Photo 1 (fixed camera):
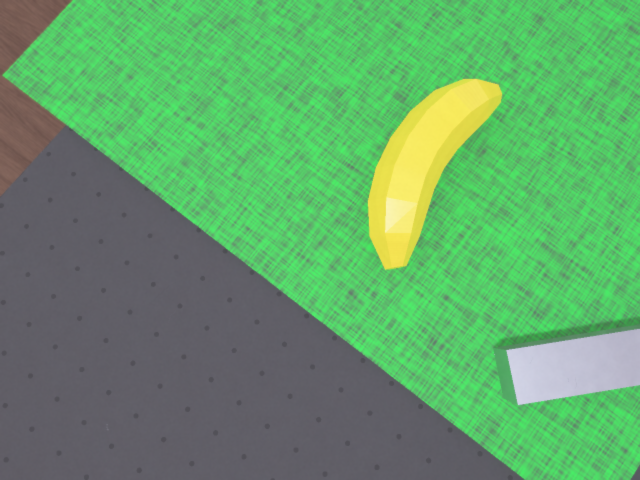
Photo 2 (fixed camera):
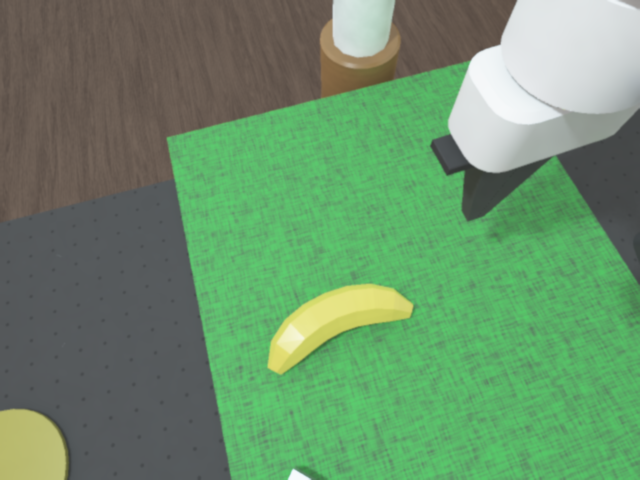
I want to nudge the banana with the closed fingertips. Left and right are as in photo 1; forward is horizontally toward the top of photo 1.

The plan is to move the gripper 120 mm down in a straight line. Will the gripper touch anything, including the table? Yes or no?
Yes
